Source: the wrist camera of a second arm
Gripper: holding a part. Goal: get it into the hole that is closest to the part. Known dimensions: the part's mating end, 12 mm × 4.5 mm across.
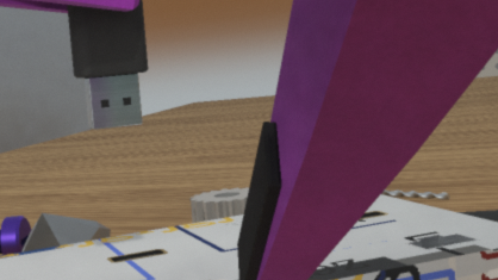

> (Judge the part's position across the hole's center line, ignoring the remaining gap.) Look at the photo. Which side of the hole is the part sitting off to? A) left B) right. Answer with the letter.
A
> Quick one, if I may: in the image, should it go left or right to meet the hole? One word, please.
right
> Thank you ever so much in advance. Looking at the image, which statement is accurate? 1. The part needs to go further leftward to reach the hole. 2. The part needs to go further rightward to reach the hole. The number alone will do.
2
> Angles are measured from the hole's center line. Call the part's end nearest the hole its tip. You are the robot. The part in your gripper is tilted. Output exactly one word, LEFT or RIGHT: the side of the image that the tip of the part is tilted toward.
LEFT
